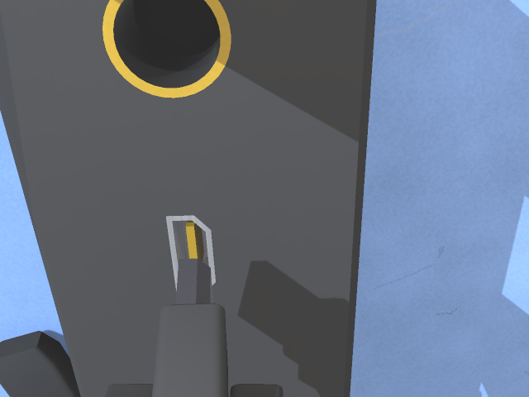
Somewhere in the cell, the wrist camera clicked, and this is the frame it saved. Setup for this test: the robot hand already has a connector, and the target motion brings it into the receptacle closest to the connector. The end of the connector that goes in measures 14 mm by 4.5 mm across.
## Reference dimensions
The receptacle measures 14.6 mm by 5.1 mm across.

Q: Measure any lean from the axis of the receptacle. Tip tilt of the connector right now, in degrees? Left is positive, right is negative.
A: +5°
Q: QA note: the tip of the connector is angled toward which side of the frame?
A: Left
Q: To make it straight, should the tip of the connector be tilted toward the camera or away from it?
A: The tip should be tilted 9° away from the camera.
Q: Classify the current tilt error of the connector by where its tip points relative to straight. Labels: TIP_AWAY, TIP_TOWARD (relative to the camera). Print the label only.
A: TIP_TOWARD
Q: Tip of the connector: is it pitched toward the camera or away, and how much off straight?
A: Toward, 9°
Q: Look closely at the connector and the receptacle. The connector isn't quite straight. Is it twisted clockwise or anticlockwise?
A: clockwise
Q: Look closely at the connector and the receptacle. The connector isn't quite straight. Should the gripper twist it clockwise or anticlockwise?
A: anticlockwise
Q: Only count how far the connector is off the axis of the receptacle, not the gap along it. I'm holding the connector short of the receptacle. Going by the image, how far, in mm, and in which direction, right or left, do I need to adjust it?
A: 2 mm, left
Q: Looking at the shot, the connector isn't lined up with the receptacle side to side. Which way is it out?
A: Right
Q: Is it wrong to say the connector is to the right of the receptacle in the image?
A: No
